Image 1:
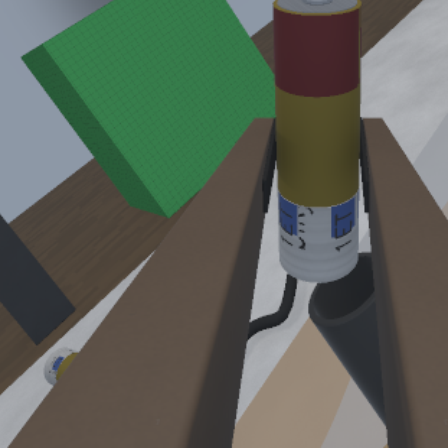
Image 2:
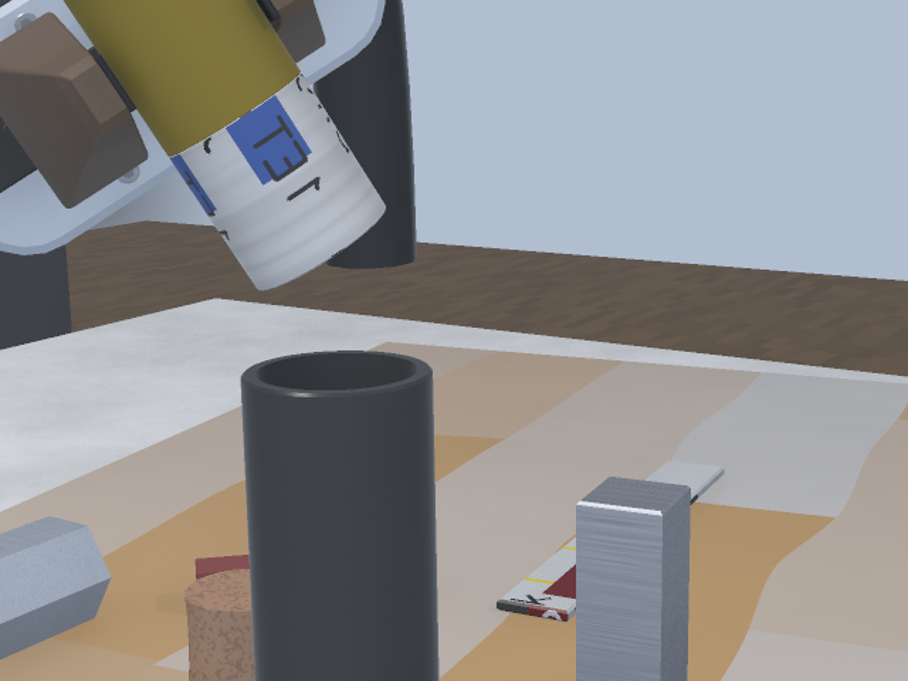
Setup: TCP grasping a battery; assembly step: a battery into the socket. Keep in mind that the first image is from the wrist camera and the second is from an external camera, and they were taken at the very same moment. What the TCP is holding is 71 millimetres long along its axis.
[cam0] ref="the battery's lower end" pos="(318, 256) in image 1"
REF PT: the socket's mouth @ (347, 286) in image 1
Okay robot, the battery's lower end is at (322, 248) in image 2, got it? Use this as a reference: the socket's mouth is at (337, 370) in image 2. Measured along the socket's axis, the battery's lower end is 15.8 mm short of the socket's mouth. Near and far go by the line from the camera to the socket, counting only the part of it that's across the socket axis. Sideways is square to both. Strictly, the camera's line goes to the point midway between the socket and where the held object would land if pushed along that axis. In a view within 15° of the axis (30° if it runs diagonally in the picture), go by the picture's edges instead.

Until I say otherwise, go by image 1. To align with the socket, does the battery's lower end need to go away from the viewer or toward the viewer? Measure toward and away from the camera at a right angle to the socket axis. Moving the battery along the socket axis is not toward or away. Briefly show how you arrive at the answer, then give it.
Image 1: tip at (318, 256), socket at (347, 286)
Image 2: tip at (322, 248), socket at (337, 370)
Let g be the gap along the axis, d the offset away from image 1's camera, and s the offset to the right in image 1
s ≈ -1.8 mm
In image 1 it looks 10.2 mm out along the axis: 0.84 g + 0.54 d = 10.2
In image 2 it looks 16.8 mm out along the axis: 0.97 g - 0.2 d - 0.12 s = 16.8
Solving: g = 15.9 mm, d = -5.8 mm
So: away
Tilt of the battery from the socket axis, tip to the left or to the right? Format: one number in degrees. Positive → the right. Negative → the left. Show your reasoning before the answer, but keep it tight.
Tip at (318, 256)
50 mm back along its center line: (317, 80)
If it were straight, that would be at (216, 104)
The difference has a component of 94.8 px to the right
At about 4.1 px/mm, that's 94.8 / 4.1 = 23.1 mm
Its rear end leans asin(23.1 / 50) = 28° that way, so its tip points to the left
So: -28
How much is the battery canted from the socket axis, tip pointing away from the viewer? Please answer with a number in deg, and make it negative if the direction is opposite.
14
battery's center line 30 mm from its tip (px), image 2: (199, 60)
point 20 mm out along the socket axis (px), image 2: (332, 224)
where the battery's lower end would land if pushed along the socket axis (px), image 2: (326, 361)
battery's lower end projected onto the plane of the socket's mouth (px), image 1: (348, 300)
